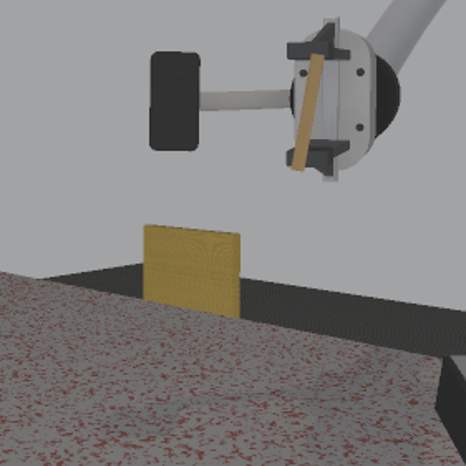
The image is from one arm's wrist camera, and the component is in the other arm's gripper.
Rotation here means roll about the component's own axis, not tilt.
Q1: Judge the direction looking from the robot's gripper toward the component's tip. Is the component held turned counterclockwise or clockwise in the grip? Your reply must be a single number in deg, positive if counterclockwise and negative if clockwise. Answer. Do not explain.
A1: 10
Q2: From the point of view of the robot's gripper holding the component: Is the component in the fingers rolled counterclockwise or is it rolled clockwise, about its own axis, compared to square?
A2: Counterclockwise
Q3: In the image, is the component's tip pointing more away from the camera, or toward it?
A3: Toward
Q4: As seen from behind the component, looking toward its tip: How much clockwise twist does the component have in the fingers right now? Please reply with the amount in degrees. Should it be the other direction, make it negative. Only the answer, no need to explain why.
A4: -10
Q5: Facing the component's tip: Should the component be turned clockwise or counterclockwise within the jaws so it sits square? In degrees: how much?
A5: 10° counterclockwise
